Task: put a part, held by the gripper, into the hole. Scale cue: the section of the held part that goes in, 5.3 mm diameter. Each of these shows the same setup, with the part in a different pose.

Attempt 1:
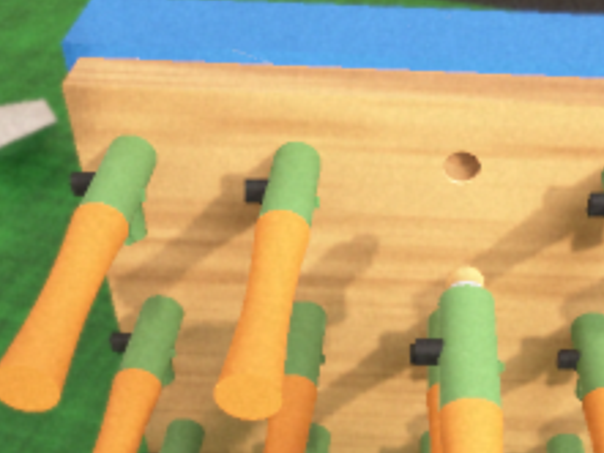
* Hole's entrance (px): (461,168)

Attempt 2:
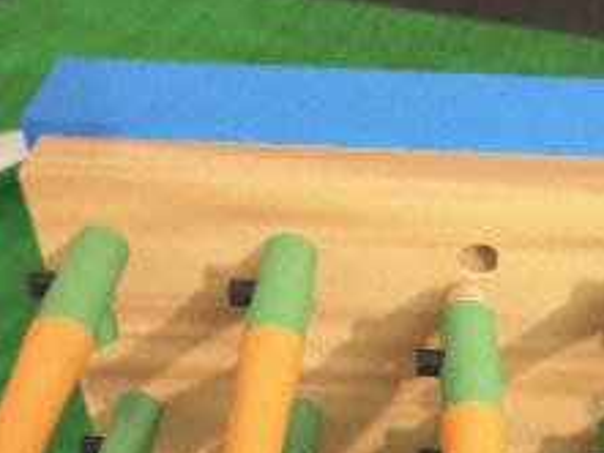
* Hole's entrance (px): (478,261)

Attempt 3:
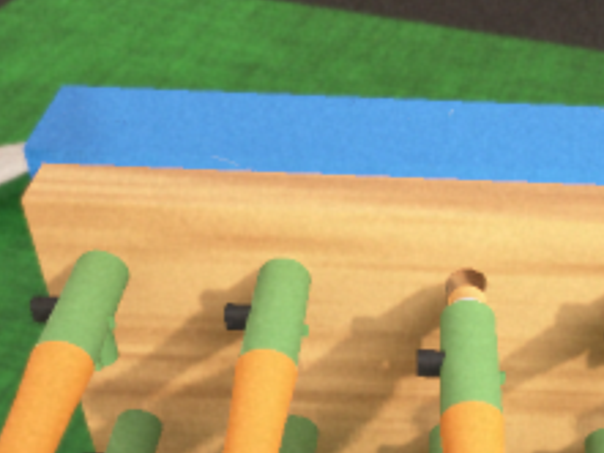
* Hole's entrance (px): (466,284)

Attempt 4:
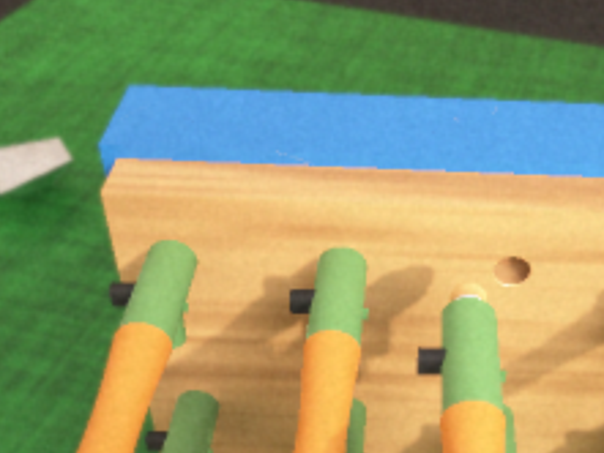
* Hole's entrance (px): (512,272)

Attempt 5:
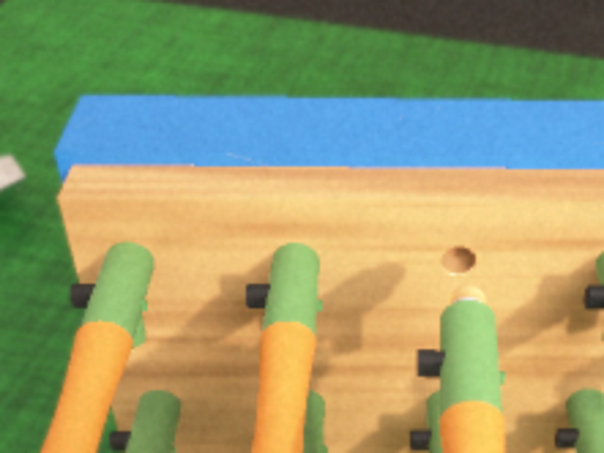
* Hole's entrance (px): (458,261)

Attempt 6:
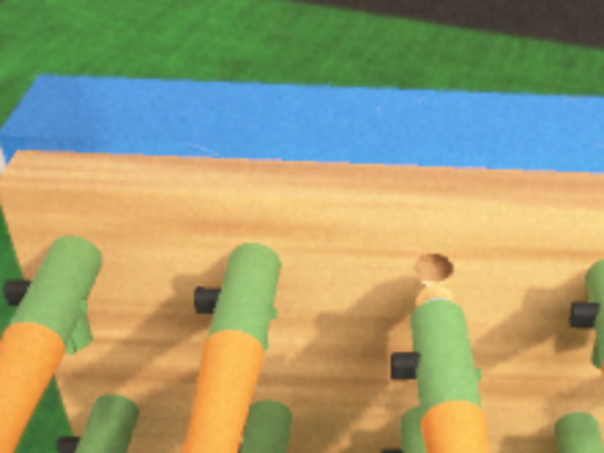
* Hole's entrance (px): (433,269)
